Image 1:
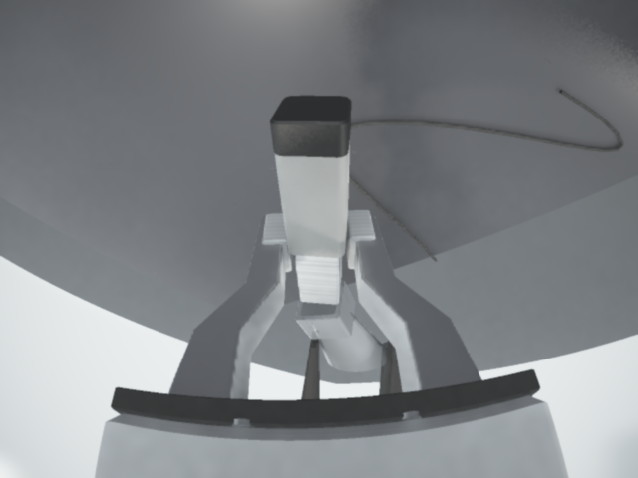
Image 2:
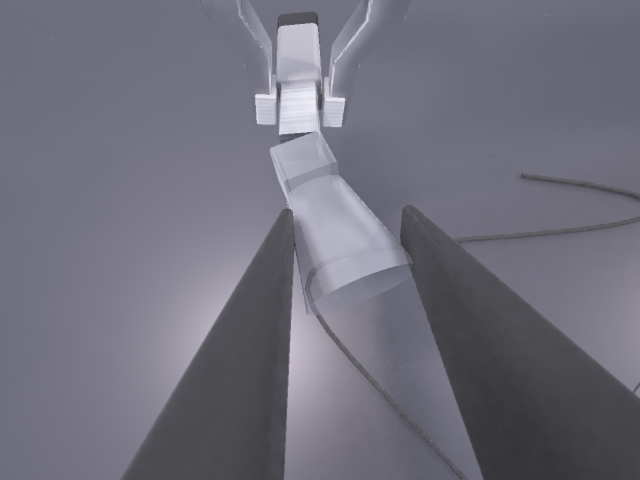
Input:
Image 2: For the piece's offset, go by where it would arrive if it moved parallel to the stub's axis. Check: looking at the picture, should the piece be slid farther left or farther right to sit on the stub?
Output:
Farther right
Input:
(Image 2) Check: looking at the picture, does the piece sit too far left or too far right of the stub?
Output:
Too far left
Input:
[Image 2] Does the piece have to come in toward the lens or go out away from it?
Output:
out
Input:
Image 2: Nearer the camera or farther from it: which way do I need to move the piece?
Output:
Farther from it.
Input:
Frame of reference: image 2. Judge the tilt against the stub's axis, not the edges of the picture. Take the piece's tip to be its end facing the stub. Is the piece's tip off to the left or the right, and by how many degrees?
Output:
The left, 19°
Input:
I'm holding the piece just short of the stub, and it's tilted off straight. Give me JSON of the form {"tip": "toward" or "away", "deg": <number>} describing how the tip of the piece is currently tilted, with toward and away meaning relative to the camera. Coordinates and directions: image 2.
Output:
{"tip": "away", "deg": 3}
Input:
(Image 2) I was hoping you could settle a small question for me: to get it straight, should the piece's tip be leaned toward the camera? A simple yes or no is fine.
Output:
Yes
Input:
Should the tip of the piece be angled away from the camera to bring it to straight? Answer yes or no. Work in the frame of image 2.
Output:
no
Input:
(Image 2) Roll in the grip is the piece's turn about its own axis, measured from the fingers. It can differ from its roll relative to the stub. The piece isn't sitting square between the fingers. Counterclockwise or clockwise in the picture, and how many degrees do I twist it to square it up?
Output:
Clockwise, 6°
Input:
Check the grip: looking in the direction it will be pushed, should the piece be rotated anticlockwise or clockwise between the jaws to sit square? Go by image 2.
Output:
It should be rotated clockwise between the jaws.
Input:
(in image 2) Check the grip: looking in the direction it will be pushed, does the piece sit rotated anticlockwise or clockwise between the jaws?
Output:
It sits rotated anticlockwise between the jaws.
